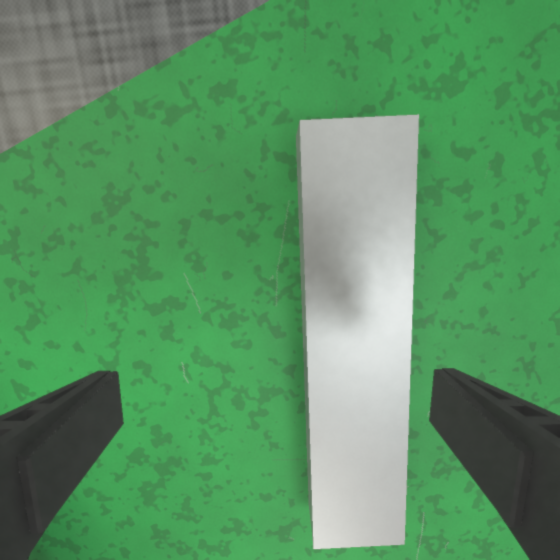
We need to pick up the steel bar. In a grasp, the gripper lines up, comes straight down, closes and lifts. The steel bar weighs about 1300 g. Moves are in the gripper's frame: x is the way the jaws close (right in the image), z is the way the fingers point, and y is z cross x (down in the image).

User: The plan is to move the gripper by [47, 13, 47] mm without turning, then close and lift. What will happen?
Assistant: It's held firmly, and lifts cleanly.
